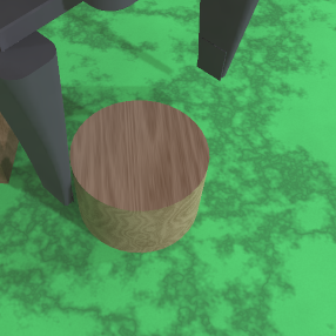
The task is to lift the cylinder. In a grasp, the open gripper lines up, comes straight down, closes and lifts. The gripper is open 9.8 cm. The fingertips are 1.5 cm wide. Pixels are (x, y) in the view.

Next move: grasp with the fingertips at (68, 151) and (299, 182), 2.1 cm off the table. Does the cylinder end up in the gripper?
Yes.
